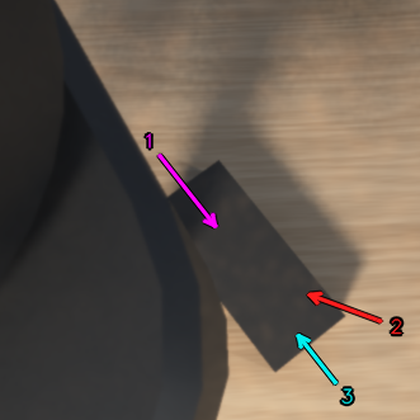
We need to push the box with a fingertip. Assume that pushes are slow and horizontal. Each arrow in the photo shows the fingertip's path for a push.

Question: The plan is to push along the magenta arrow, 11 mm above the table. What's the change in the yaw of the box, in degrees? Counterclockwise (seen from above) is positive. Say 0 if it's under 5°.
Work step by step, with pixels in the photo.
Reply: The push goes from (159, 155) to (215, 225).
In the photo, it goes mostly down.
The center of mass is at (246, 267).
The push's line passes through the center of mass.
Pushing down, through the center of mass, slides it with almost no turn.
Answer: 0
